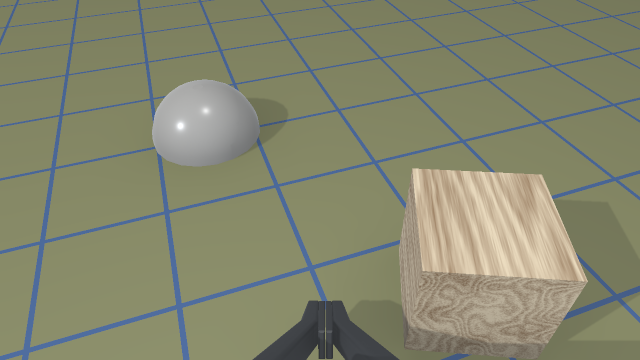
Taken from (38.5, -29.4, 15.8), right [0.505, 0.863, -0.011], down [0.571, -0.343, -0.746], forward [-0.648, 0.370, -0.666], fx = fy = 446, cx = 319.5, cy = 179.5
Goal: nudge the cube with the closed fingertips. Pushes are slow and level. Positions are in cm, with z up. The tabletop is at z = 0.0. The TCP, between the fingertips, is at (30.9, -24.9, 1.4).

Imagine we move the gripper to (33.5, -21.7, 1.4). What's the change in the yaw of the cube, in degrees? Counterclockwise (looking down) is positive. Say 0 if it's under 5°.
23

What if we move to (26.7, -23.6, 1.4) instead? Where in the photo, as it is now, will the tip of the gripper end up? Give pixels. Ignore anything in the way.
(301, 224)
